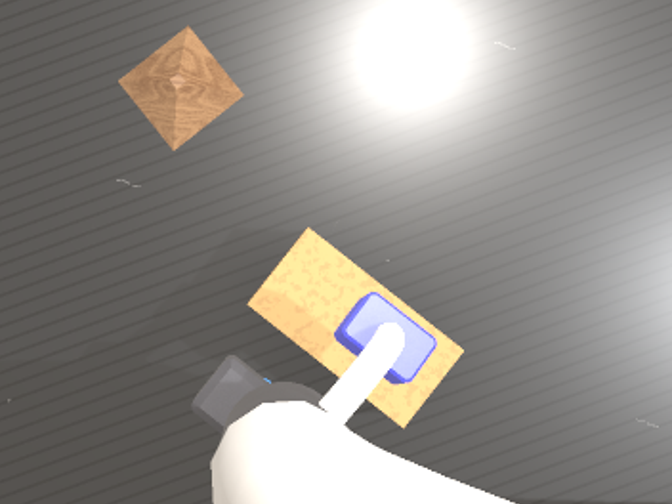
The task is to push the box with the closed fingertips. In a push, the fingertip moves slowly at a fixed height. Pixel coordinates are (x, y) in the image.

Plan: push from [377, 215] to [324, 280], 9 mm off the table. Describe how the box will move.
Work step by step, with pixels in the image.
In the image, it goes mostly down.
The center of mass is at [350, 324].
The push's line passes left of the center of mass.
Pushing down, left of the center of mass, turns it counterclockwise.
Answer: It slides, and turns counterclockwise by about 20° (seen from above).
